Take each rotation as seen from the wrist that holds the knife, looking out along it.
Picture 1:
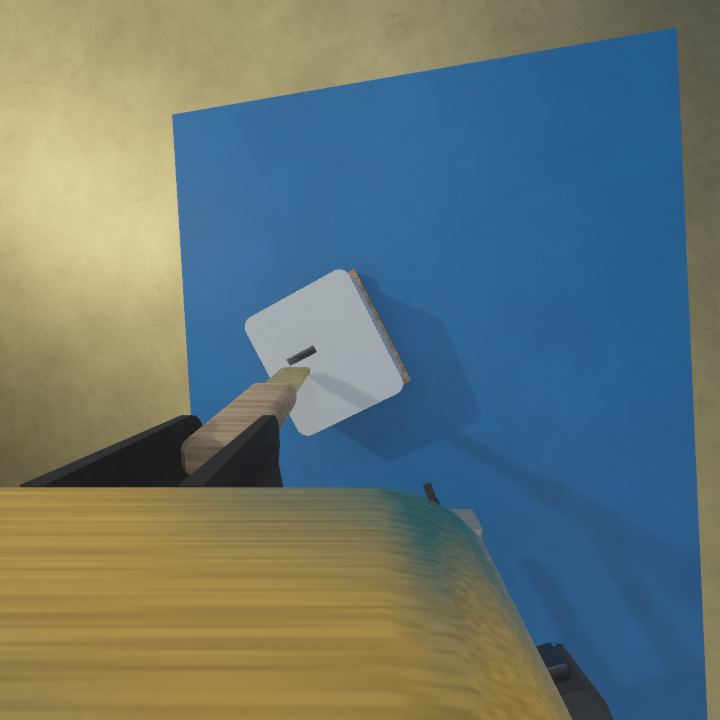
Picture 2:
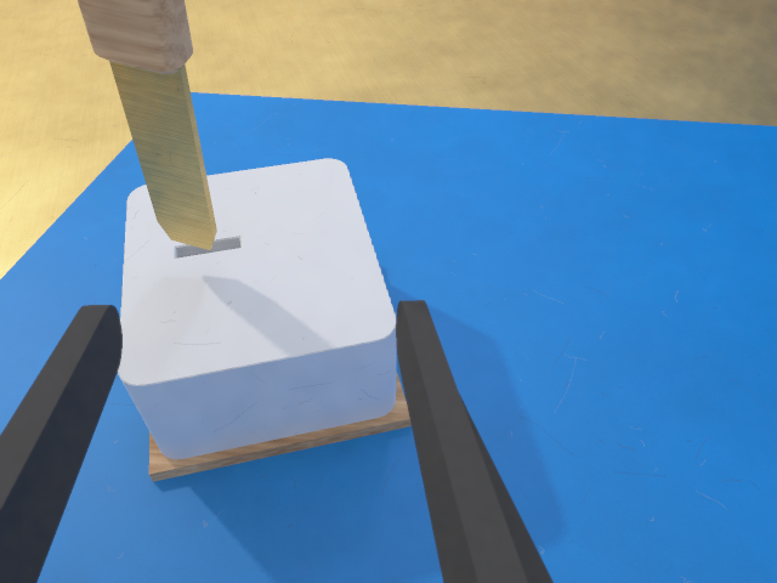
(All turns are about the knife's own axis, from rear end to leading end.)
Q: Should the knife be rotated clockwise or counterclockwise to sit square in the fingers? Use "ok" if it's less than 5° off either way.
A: ok
